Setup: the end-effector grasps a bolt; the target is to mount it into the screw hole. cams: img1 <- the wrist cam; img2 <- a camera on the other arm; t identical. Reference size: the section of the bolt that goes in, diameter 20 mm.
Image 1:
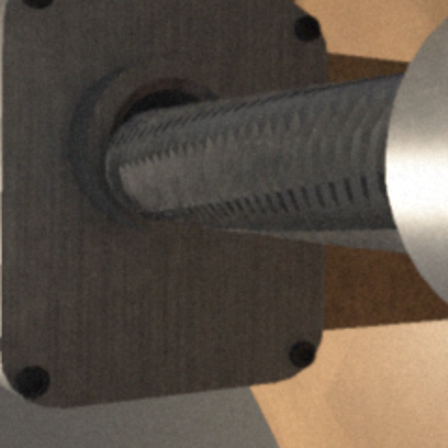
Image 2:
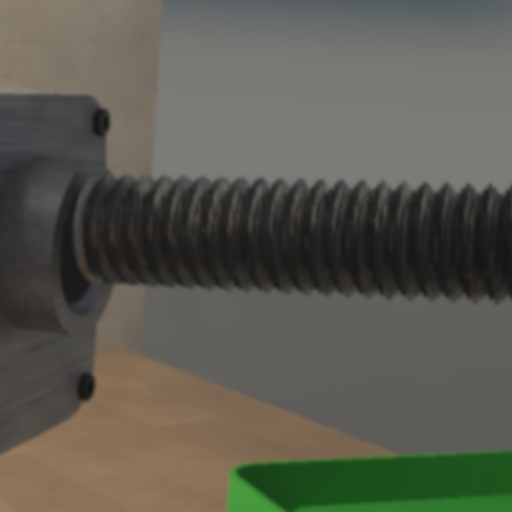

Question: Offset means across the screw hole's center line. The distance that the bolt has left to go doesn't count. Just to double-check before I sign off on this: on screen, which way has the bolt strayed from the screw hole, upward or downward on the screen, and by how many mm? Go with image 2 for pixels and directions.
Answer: Upward, 3.6 mm

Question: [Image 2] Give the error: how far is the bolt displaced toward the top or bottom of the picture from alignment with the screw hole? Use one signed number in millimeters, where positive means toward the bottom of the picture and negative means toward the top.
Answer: -3.6 mm

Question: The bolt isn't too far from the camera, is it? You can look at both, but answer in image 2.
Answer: No, it isn't.

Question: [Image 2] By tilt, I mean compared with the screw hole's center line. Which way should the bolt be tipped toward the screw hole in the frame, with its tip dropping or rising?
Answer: rising

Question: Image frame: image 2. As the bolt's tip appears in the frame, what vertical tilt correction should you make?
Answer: Tip tilted up
